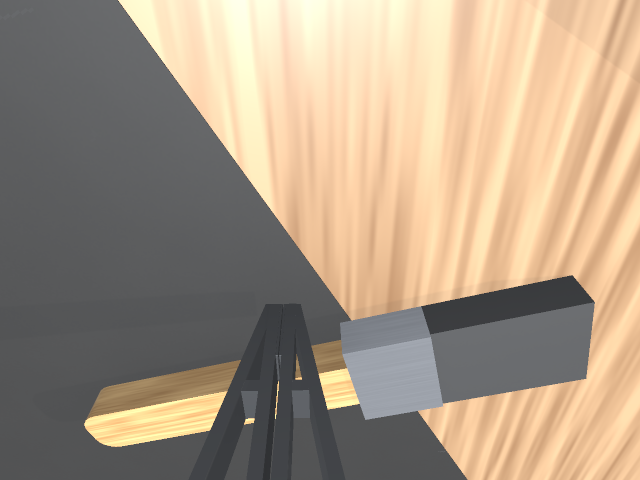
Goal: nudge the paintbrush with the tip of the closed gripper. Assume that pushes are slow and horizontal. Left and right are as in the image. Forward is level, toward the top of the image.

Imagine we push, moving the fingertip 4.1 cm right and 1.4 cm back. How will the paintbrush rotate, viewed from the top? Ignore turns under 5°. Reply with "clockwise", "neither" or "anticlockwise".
clockwise

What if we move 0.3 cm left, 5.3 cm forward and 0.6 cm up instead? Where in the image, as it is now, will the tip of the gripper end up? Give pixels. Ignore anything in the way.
(258, 151)
